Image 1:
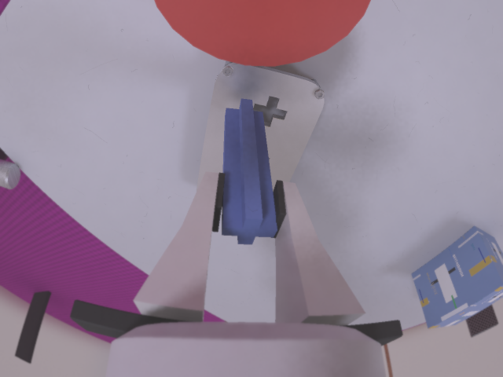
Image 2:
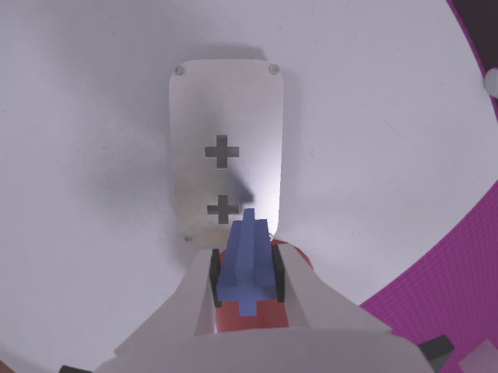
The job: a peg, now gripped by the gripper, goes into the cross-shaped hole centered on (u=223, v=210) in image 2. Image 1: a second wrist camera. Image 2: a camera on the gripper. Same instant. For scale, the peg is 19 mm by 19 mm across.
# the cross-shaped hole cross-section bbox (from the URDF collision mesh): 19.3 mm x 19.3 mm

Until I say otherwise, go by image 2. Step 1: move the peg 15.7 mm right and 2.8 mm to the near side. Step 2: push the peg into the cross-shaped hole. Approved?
No. That move goes the wrong way. Tilt the peg's rear end 4 deg right and 8 deg to the far side, pivoting on its tip. Roll it 4 deg clockwise, as seen from its rear end. Move the peg 15.7 mm left and 2.8 mm to the near side. Then slide it straight in.
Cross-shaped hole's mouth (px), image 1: [269, 112]
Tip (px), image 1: [243, 114]
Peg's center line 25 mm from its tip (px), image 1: [245, 147]
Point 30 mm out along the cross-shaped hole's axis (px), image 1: [273, 140]
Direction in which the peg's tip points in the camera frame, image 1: [-0.05, -0.79, 0.61]
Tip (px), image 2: [250, 224]
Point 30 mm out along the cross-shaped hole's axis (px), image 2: [220, 234]
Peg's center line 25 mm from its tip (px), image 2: [249, 242]
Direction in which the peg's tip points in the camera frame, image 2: [0.02, -0.19, 0.98]
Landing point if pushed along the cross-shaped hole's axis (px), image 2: [248, 213]
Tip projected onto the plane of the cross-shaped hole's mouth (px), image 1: [244, 102]

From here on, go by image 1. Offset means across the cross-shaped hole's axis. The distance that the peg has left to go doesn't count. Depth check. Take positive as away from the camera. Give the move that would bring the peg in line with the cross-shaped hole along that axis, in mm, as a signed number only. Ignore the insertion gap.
+7.2

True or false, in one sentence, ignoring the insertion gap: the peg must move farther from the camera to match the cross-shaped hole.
True, it must move farther from the camera.
